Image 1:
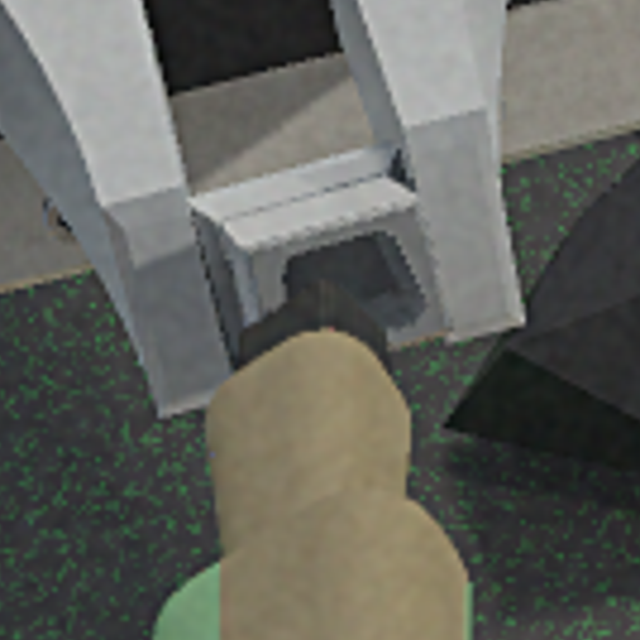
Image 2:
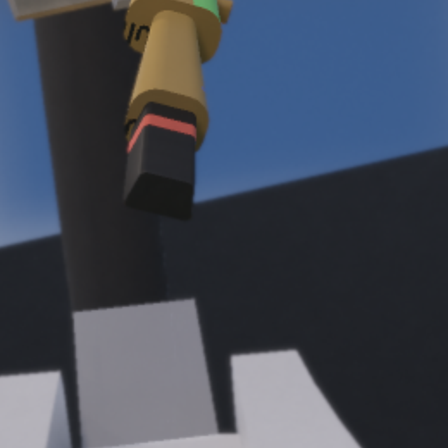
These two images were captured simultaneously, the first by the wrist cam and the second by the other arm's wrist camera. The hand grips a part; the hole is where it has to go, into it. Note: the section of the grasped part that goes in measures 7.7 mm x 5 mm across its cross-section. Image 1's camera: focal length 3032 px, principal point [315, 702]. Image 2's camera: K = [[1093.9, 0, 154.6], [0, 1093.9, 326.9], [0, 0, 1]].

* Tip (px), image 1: [306, 341]
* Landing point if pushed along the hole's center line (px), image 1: [274, 300]
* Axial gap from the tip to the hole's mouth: 19 mm
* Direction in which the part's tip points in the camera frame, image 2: [-0.04, 0.63, -0.78]
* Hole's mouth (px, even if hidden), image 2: [136, 334]
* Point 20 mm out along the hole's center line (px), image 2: [120, 200]
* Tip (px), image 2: [162, 196]
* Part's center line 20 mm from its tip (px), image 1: [308, 458]
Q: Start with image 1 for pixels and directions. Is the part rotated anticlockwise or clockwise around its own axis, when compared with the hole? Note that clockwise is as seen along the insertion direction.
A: Anticlockwise
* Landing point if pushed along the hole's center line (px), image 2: [183, 324]
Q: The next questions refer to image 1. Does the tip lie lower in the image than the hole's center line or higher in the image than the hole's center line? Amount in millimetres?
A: 1 mm lower
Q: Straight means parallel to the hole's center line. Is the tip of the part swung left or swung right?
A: It's swung right.
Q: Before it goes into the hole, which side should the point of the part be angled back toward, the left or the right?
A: It should be angled back toward the left.
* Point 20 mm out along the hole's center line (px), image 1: [391, 331]
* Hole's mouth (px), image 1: [348, 290]
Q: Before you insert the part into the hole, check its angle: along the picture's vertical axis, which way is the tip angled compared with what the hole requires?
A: Up
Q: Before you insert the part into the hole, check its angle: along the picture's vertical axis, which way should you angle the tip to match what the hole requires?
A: Down
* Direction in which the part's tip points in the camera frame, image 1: [-0.01, -0.38, 0.92]
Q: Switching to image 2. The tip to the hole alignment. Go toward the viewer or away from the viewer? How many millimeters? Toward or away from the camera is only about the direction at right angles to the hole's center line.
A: 0 mm
